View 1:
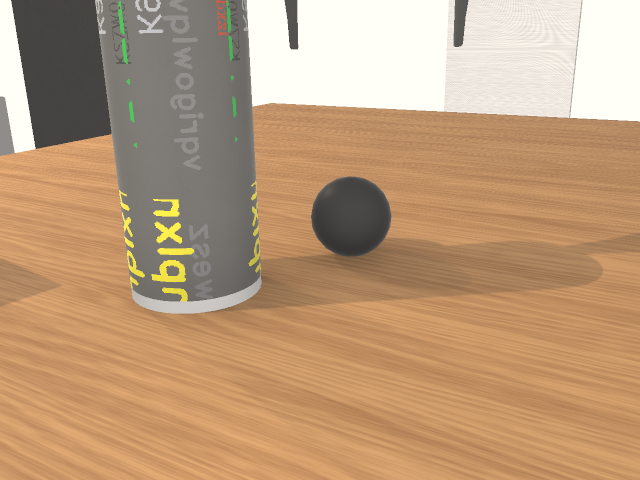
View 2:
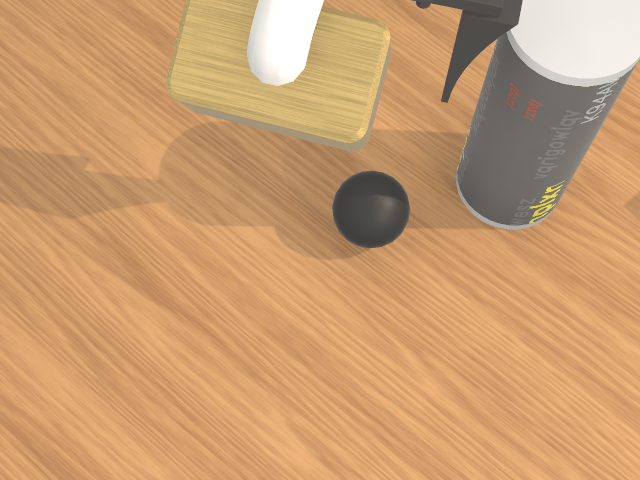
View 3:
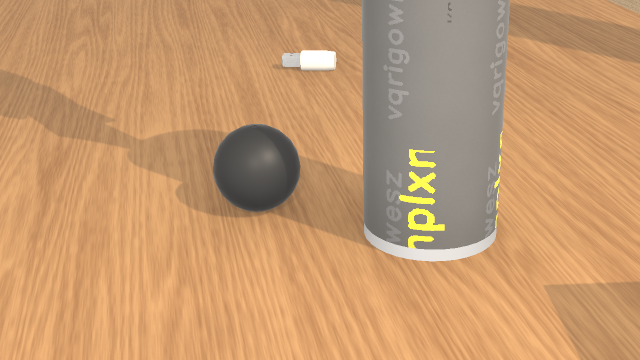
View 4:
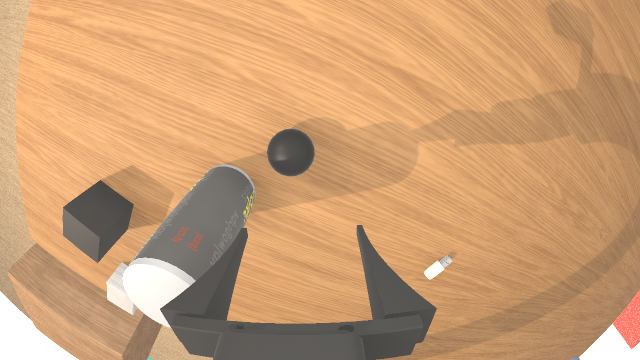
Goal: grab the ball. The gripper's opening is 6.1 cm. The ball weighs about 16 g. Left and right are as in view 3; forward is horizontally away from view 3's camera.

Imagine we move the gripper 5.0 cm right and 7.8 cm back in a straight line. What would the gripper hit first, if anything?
The can
